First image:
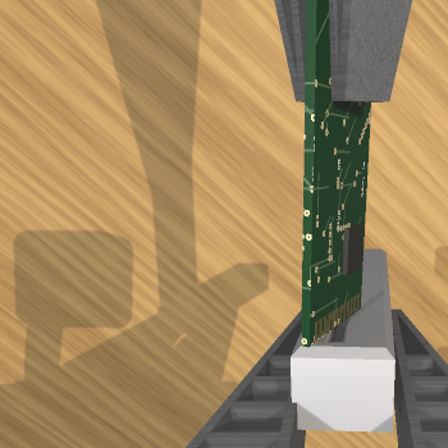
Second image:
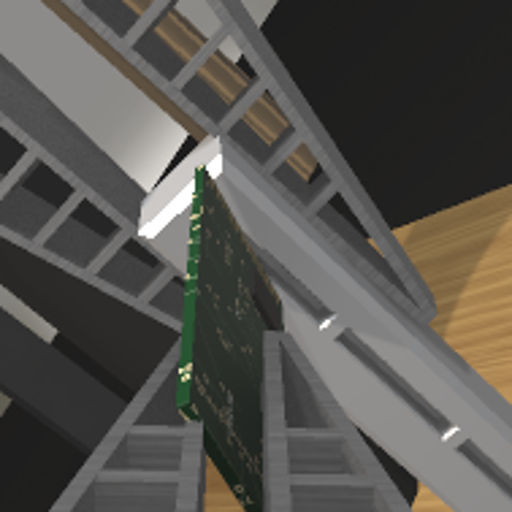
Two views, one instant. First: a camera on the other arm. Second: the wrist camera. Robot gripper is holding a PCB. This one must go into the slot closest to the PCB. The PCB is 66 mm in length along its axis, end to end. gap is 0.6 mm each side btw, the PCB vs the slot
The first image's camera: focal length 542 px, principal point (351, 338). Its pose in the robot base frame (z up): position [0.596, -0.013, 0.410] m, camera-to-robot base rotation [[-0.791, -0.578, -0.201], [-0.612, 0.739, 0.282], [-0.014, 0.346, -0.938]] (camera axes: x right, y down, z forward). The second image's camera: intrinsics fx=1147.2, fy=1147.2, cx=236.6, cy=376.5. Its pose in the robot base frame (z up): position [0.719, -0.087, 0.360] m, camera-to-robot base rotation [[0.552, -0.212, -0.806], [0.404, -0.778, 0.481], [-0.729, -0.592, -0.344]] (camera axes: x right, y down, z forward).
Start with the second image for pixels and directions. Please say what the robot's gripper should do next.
Twist the PCB 18° counterclockwise, as seen from its tail end. Move the PCB 4.0 mm right and 6.0 mm away from the camera. Then guide it straight in.
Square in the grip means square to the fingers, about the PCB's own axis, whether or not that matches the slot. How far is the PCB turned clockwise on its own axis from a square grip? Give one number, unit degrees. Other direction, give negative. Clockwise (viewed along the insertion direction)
-28
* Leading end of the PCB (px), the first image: (334, 326)
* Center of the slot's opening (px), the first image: (340, 319)
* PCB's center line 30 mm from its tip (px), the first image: (339, 164)
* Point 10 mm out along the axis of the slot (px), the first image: (340, 271)
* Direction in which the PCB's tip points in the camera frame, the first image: [-0.04, 0.94, 0.33]
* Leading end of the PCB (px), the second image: (240, 236)
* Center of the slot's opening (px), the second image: (268, 267)
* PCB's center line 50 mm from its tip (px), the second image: (241, 412)
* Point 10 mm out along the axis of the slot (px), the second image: (271, 294)
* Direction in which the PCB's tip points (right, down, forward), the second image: [0.00, -0.52, 0.85]
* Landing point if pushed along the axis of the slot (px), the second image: (239, 235)
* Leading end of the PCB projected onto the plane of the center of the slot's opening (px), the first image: (334, 329)
